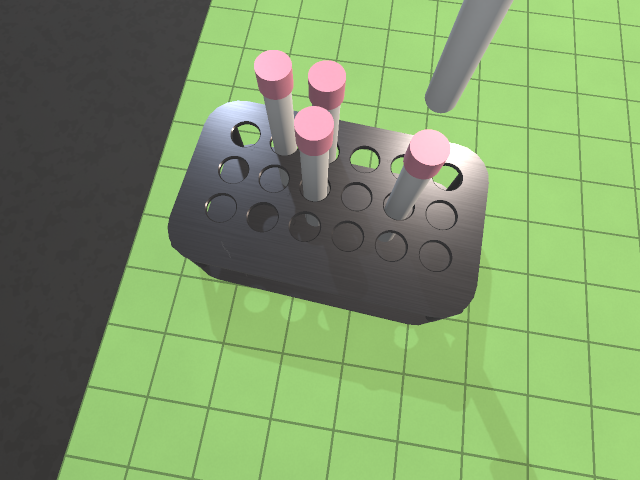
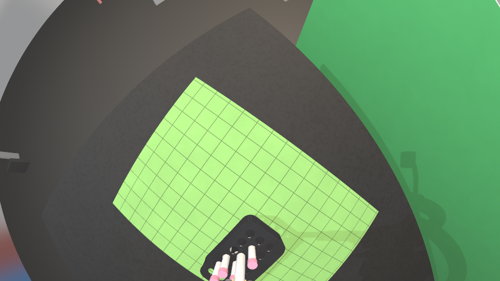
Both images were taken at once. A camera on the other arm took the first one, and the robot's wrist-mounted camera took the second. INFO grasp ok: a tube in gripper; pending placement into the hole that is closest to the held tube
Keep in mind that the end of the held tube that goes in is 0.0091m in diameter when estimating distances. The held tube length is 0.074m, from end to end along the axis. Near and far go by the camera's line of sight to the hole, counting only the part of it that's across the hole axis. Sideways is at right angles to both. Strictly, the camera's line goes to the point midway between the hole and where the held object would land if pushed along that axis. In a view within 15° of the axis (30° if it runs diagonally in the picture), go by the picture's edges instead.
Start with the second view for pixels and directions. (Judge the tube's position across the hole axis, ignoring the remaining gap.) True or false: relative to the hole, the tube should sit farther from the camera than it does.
True
